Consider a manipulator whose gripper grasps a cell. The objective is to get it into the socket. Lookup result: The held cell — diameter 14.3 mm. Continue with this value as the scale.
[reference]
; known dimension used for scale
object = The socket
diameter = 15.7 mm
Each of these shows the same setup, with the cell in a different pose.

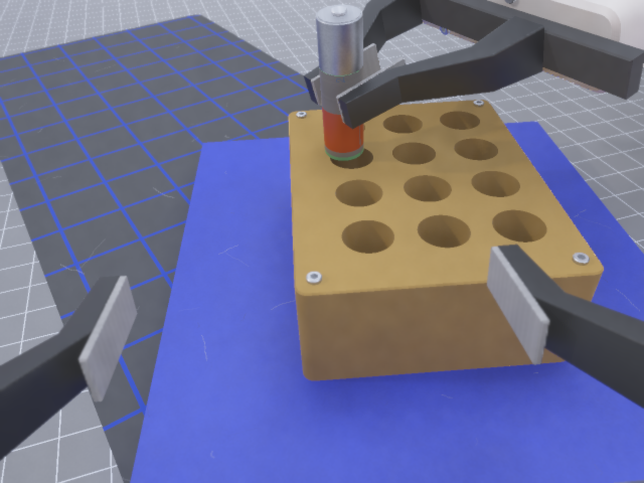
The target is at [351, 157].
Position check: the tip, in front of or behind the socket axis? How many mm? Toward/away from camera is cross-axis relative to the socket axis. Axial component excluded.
4.1 mm behind
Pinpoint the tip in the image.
[344, 149]
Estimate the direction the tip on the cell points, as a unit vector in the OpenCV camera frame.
[0.06, 0.70, 0.71]

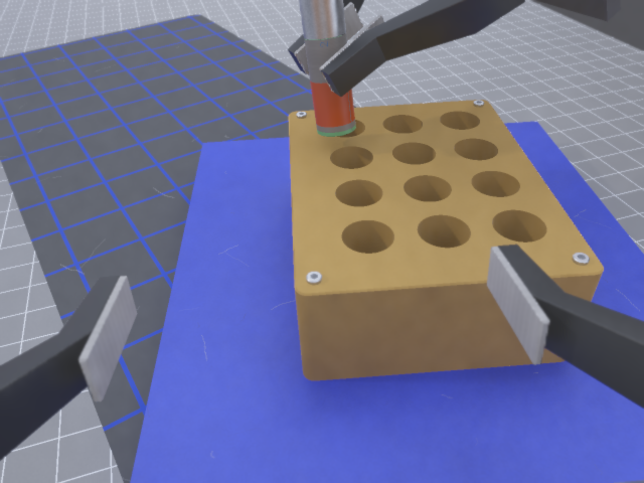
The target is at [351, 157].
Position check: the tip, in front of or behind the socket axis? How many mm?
8.2 mm behind
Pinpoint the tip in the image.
[336, 130]
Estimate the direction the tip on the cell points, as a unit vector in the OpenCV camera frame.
[0.13, 0.85, 0.51]

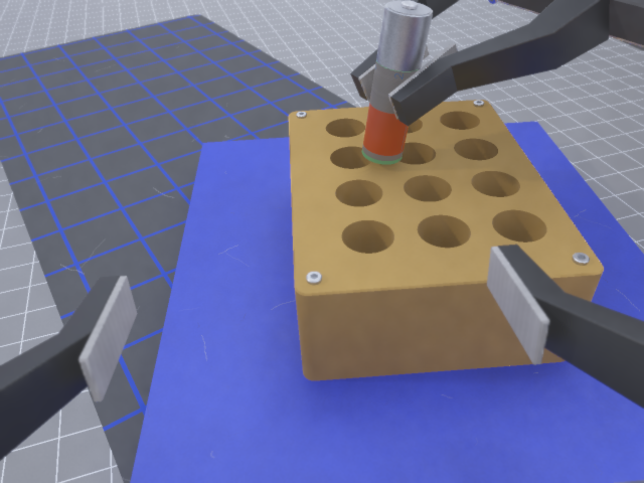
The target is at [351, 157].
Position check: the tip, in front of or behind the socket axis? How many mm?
2.5 mm in front
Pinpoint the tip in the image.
[381, 154]
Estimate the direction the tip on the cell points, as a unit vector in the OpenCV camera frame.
[-0.09, 0.76, 0.64]

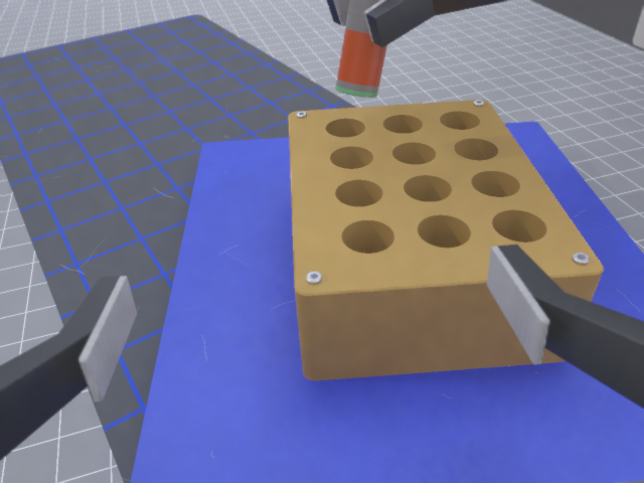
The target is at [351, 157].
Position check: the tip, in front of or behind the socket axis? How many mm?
1.1 mm behind
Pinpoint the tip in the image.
[356, 93]
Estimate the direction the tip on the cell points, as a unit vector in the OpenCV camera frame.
[-0.16, 0.90, 0.40]

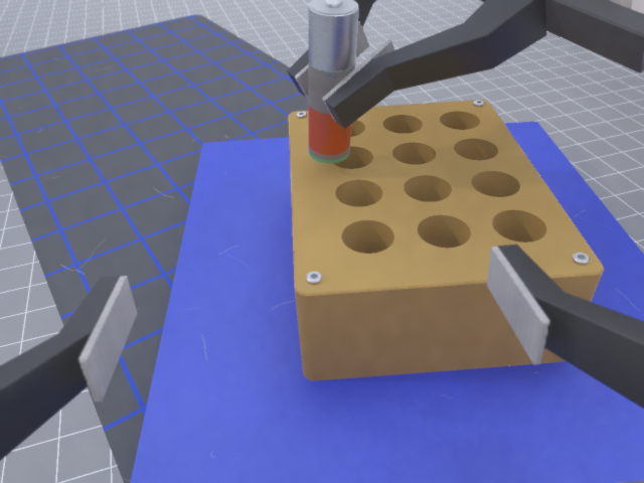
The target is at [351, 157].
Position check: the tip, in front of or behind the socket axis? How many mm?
6.5 mm in front
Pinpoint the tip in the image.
[329, 152]
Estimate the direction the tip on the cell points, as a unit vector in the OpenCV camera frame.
[-0.02, 0.71, 0.70]

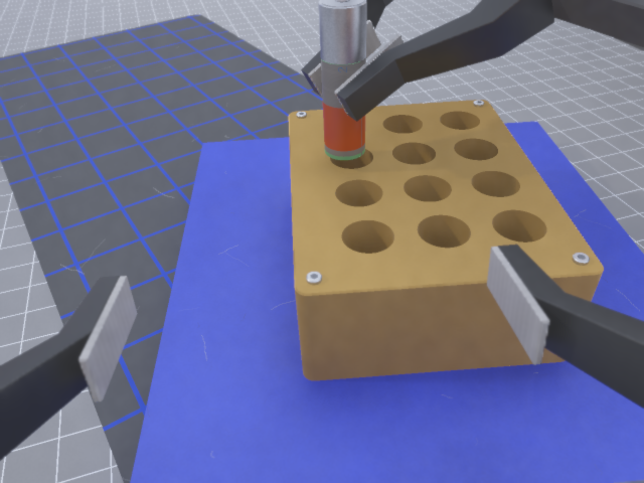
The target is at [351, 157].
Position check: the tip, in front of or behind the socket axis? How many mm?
3.4 mm in front
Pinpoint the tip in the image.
[344, 150]
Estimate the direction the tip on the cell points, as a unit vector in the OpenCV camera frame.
[0.04, 0.78, 0.62]

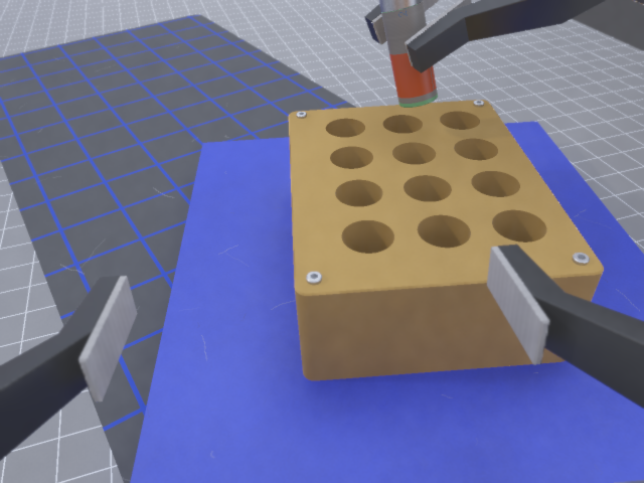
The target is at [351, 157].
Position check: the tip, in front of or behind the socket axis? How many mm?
19.2 mm behind
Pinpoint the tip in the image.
[418, 101]
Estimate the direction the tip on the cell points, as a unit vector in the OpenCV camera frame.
[0.26, 0.85, 0.47]

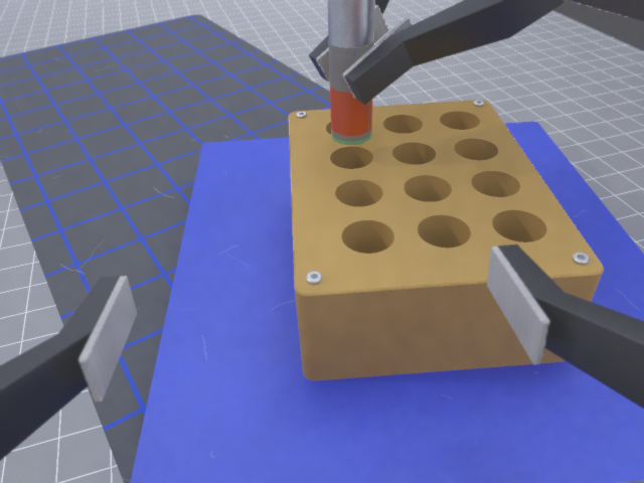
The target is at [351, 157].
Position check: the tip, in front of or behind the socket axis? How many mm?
0.0 mm
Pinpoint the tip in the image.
[351, 135]
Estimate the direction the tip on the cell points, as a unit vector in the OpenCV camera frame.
[0.04, 0.77, 0.64]
